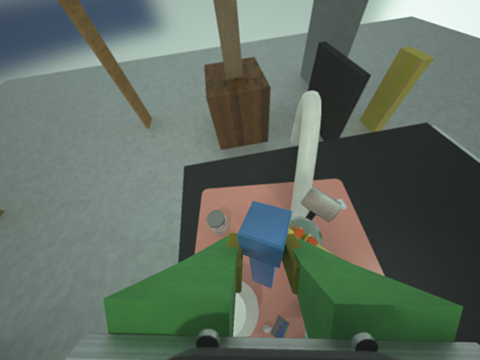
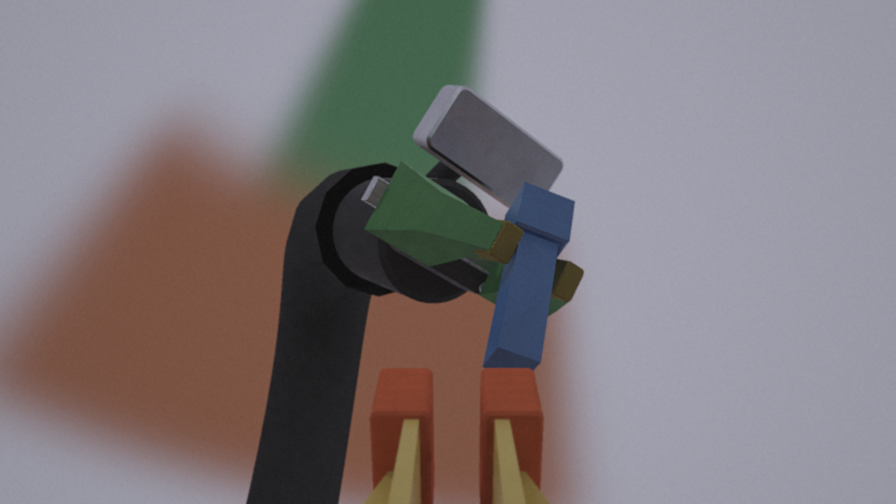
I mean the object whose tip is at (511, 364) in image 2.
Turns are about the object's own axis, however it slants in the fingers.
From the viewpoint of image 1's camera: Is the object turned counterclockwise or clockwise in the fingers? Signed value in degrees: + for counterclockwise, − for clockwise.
-21

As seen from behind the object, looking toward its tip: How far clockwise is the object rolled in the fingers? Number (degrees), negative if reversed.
21
